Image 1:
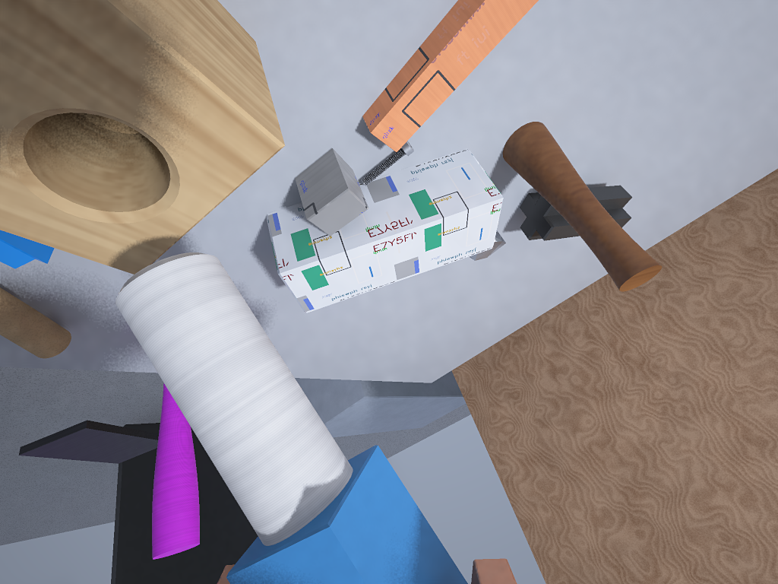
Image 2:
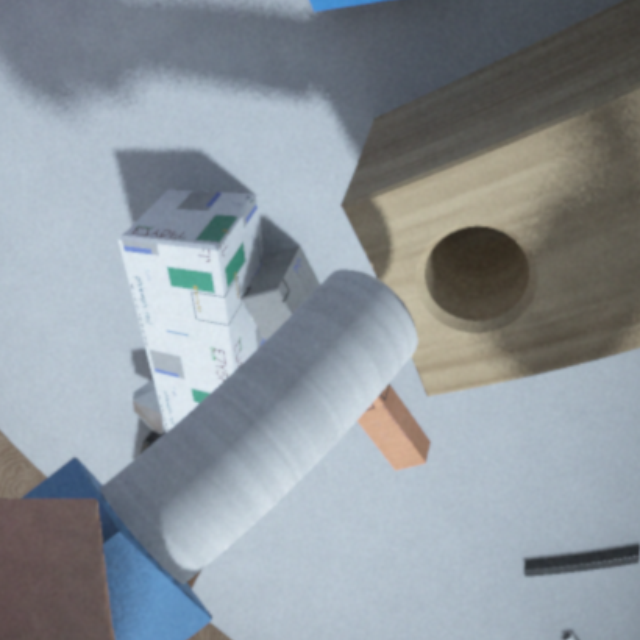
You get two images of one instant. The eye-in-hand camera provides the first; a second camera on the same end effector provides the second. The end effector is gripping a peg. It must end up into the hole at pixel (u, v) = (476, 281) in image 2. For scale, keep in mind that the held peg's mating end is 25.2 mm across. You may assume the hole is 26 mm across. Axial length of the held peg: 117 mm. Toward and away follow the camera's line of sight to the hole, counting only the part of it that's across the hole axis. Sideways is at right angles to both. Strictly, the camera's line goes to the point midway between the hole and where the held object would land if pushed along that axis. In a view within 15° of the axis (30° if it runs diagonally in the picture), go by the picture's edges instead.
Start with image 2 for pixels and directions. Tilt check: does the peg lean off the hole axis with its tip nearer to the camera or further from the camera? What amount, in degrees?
Nearer, 17°
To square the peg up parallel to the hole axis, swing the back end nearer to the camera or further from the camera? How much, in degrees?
Nearer, 17°
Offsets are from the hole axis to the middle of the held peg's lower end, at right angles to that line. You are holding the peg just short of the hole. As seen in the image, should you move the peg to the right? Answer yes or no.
Yes
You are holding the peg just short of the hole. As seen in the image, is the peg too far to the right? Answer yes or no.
No
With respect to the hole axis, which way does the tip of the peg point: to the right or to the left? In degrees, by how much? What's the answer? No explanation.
Right, 25°
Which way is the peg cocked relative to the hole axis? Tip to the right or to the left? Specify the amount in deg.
Right, 25°
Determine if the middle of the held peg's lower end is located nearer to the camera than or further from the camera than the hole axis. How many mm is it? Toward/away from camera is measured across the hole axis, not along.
Further, 1.2 mm
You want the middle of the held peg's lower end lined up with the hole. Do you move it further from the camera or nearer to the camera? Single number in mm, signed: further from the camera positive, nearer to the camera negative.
-1.2
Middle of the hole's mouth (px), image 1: (102, 174)
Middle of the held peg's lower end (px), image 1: (167, 276)
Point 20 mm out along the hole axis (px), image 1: (93, 238)
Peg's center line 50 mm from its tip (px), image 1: (272, 443)
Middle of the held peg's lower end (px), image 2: (376, 308)
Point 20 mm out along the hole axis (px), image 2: (473, 339)
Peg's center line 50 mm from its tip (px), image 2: (209, 478)
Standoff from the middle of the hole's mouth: 14.0 mm
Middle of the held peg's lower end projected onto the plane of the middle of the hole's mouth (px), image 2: (386, 271)
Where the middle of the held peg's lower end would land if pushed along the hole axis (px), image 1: (167, 236)
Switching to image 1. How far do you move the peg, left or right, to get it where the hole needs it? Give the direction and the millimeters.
13.8 mm left
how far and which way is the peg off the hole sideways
13.8 mm right
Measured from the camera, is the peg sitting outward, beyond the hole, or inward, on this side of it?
Outward
